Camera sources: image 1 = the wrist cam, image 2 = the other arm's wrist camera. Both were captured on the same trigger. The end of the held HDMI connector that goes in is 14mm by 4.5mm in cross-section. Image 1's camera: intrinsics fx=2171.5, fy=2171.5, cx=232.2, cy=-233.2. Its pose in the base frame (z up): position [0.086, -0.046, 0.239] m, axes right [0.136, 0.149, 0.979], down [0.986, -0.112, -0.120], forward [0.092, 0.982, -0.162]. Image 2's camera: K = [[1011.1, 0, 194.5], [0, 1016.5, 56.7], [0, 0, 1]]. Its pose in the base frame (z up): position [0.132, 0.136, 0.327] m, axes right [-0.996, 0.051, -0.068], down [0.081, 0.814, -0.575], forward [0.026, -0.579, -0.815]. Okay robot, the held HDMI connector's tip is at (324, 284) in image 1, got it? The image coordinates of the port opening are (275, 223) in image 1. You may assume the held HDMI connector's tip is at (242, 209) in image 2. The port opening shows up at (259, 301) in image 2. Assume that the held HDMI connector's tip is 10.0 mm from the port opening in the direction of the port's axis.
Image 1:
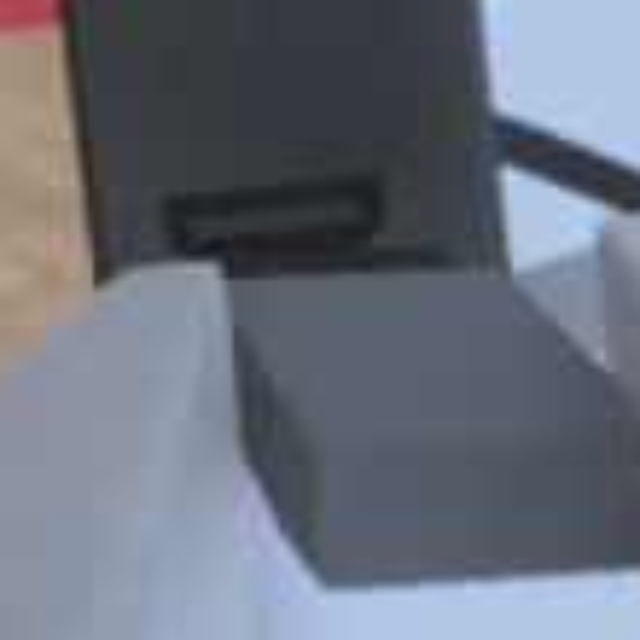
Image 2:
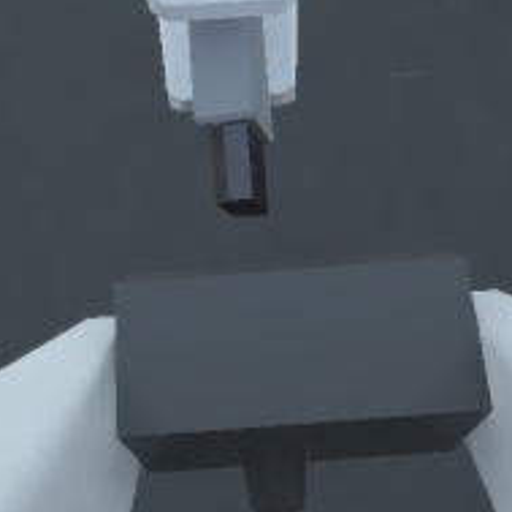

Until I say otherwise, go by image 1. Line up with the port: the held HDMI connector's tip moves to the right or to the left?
Left
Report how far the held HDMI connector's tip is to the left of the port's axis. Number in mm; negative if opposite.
-3
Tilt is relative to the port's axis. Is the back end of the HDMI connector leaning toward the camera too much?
Yes
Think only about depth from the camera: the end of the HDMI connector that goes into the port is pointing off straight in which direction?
Away from the camera
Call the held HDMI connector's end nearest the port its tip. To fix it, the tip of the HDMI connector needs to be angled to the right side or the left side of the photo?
It needs to be angled to the right side.
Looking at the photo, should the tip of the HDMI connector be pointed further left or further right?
It should be pointed further right.
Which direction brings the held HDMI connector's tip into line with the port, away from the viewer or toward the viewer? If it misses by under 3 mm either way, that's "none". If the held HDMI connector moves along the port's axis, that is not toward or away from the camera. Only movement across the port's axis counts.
none
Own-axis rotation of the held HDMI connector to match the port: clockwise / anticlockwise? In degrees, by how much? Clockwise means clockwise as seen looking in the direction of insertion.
Anticlockwise, 8°
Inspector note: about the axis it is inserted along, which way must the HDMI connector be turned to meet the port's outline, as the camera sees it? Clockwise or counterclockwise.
counterclockwise
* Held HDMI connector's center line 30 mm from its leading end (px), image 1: (462, 471)
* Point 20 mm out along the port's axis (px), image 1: (268, 331)
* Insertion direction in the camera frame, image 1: [0.04, -0.10, 0.99]
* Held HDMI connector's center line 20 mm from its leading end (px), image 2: (229, 46)
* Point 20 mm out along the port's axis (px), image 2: (245, 142)
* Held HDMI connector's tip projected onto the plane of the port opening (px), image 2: (249, 294)
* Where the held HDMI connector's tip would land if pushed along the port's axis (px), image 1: (323, 233)
